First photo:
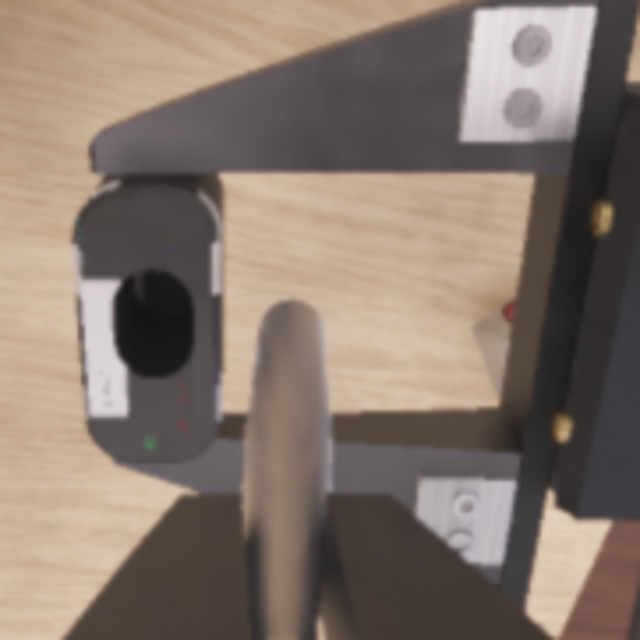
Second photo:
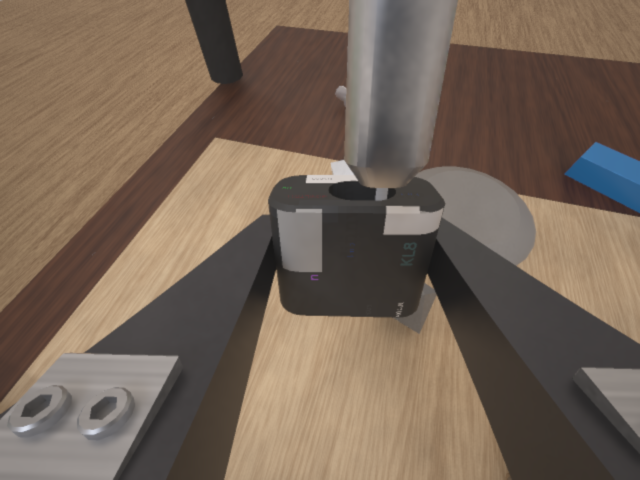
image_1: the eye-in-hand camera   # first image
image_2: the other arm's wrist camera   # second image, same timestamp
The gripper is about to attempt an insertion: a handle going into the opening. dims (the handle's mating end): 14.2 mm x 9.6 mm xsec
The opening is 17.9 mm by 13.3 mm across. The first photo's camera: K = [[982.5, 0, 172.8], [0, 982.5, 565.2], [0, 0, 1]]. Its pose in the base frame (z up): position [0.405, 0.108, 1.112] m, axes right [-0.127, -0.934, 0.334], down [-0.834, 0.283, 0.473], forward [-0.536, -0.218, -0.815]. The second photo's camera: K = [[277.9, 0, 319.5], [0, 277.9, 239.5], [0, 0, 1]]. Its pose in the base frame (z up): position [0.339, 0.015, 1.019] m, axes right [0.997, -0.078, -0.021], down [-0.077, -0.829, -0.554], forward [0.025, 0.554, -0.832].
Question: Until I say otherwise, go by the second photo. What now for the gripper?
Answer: Swing the handle's back end 3 degrees closer to the camera, pivoting on its leading end. Shift the handle 4.3 mm left and 21.1 mm farther from the camera. Then guide it straight in.
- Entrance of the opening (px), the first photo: [153, 325]
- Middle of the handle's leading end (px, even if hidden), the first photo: [291, 339]
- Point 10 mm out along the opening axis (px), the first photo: [147, 345]
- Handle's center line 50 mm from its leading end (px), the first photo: [286, 489]
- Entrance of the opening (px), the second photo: [361, 189]
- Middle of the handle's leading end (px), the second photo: [382, 182]
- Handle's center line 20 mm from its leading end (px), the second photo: [397, 48]
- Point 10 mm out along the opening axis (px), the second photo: [364, 152]
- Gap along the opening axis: 10.6 mm
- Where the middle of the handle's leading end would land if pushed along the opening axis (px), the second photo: [376, 232]
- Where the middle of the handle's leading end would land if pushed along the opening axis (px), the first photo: [288, 318]
